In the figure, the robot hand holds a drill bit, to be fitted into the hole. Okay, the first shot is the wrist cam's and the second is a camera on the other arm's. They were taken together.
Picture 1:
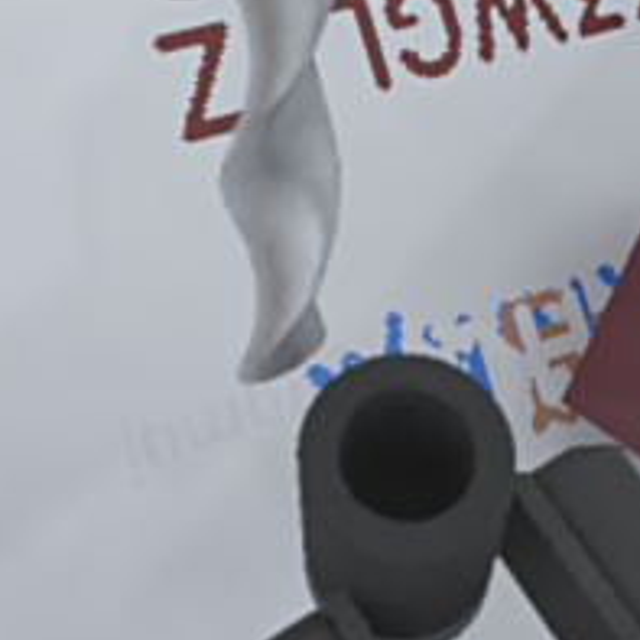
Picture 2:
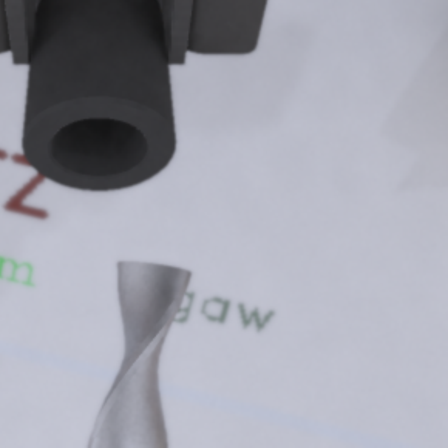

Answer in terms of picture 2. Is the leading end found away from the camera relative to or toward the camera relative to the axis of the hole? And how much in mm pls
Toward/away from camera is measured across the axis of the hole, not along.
7.7 mm away
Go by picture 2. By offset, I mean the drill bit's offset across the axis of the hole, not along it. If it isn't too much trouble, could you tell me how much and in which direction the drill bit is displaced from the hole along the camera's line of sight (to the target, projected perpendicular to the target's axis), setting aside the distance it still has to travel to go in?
7.7 mm away from the camera
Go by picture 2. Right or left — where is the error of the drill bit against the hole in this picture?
Right
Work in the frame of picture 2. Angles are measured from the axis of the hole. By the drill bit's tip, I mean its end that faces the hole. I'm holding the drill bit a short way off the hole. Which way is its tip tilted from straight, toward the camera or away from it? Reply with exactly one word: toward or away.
toward
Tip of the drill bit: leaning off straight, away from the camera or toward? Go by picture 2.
Toward
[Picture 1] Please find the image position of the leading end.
[282, 352]
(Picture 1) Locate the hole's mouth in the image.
[406, 451]
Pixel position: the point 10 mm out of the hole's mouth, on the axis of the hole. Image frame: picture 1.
[411, 394]
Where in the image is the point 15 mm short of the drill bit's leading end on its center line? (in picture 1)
[279, 185]
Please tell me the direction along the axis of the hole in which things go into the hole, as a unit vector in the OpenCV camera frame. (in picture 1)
[0.02, 0.61, 0.79]
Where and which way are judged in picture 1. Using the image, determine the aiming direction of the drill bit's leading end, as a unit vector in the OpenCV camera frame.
[0.00, 0.82, 0.57]
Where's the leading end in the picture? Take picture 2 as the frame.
[154, 267]
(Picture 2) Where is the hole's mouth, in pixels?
[99, 150]
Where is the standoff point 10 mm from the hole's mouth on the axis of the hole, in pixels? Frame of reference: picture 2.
[99, 237]
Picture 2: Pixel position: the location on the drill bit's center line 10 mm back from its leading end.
[139, 372]
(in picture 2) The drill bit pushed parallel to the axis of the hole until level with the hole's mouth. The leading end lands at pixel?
[149, 191]
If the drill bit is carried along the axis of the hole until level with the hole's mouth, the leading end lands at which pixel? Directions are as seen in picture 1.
[286, 407]
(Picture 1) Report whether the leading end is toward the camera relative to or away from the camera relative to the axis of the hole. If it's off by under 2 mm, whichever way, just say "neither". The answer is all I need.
away
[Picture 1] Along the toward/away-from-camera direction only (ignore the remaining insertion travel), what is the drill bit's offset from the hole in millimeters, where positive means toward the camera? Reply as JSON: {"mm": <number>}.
{"mm": -3.3}
